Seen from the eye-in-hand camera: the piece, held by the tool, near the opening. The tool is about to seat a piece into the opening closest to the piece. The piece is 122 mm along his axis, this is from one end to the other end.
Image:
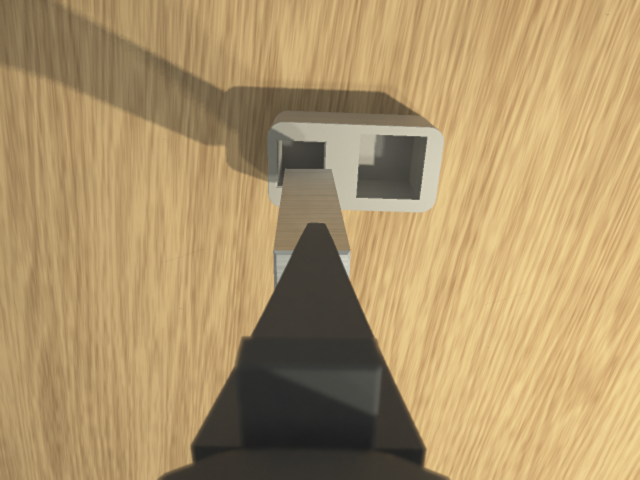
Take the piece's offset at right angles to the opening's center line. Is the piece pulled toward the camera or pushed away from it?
pushed
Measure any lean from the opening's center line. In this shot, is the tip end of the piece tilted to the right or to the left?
It's tilted to the left.
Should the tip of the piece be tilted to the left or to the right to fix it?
The tip should be tilted to the right.
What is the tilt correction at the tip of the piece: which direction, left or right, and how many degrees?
Right, 2°
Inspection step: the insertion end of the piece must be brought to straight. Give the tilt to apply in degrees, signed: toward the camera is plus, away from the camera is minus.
2°
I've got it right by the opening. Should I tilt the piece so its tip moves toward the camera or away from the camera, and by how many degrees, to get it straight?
Tip toward the camera, 2°
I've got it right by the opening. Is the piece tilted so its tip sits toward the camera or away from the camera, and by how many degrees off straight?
Tip away from the camera, 2°
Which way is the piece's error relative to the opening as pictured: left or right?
Right
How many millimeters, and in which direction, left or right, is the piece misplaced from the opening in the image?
7 mm, right
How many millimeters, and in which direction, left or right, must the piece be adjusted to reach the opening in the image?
7 mm, left
